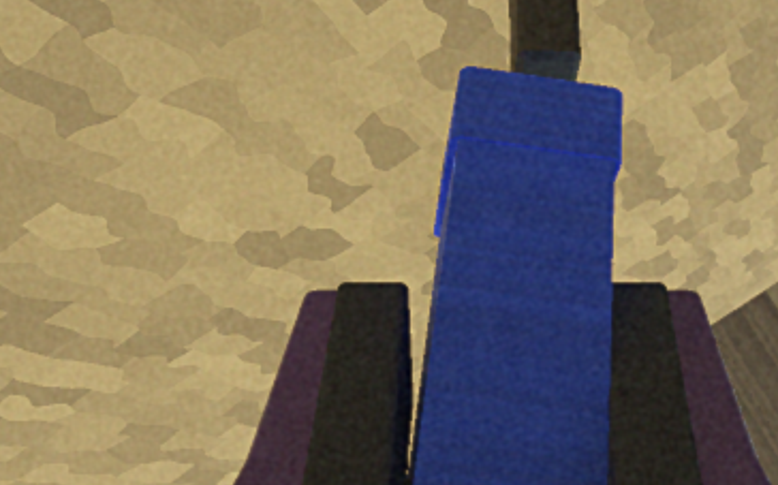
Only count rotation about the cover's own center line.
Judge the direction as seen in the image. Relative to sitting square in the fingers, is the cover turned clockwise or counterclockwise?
clockwise
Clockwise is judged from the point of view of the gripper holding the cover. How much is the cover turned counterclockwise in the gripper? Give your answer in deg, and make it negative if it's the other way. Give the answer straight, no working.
-7
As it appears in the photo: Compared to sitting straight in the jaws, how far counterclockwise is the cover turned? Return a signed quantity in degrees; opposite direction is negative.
-7
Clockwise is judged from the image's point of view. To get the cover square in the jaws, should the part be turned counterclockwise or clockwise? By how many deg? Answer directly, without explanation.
counterclockwise, 7°
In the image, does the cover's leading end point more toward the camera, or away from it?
away
